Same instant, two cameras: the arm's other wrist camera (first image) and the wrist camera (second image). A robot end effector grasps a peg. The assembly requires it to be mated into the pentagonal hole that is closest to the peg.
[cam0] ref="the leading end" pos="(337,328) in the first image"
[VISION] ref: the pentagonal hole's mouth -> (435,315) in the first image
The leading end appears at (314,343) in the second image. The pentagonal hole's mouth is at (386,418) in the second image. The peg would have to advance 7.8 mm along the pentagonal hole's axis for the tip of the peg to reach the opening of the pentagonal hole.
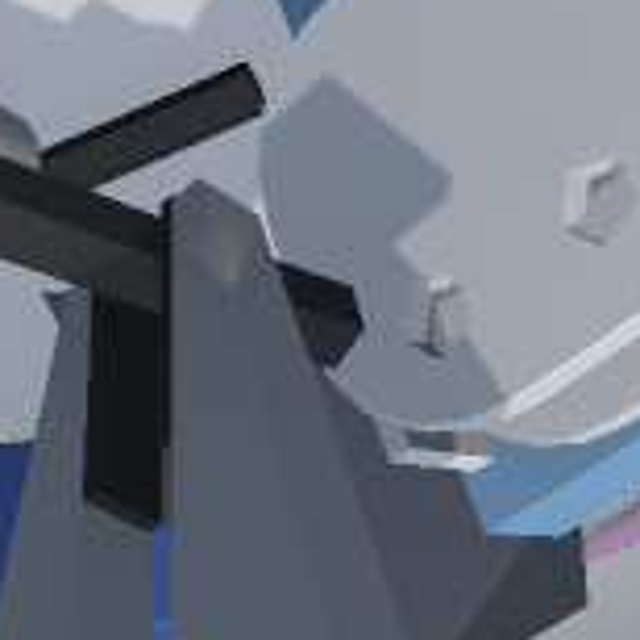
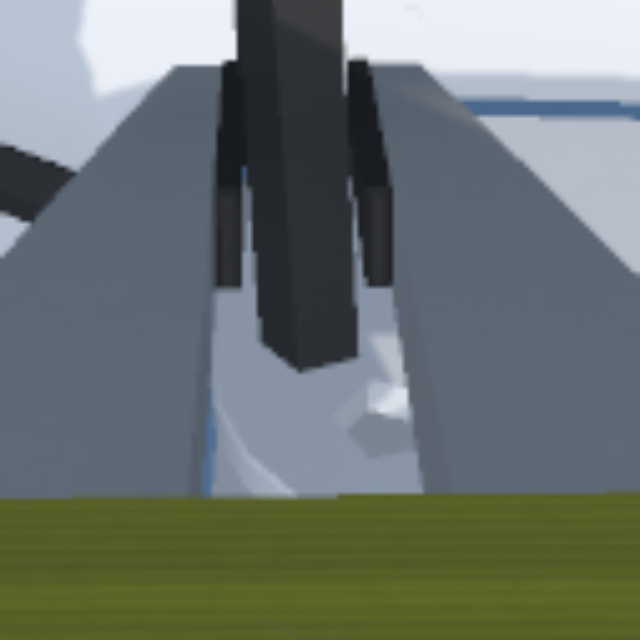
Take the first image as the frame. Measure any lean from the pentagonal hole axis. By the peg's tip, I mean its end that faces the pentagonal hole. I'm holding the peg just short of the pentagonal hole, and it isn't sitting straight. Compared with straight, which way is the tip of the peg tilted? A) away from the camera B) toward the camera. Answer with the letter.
B
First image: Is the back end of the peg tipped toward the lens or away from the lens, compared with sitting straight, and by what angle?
Away from the lens, 9°
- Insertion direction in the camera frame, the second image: [0.00, 0.79, 0.62]
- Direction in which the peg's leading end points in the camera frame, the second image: [0.07, 0.88, 0.47]
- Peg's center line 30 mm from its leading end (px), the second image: (294,26)
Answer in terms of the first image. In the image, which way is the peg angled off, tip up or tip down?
Tip down
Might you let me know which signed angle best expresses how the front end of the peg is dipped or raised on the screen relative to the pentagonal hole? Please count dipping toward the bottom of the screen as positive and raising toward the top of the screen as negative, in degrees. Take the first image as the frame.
+4°
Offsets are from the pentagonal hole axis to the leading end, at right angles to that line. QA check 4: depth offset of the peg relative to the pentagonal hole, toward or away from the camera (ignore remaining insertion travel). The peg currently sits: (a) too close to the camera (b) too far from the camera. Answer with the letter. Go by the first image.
b
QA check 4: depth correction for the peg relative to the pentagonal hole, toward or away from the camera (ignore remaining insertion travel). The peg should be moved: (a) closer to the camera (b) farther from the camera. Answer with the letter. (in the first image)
a
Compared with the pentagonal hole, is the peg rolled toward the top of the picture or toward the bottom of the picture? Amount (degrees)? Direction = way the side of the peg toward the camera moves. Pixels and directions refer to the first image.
Up, 2°
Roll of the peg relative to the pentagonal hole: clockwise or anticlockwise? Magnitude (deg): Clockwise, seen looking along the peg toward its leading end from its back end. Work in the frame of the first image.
Anticlockwise, 2°
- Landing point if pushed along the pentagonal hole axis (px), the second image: (312,406)
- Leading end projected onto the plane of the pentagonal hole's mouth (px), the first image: (386,339)
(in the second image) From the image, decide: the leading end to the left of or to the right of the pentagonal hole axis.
Left
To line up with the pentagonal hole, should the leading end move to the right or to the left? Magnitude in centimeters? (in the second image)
Right, 0.64 cm
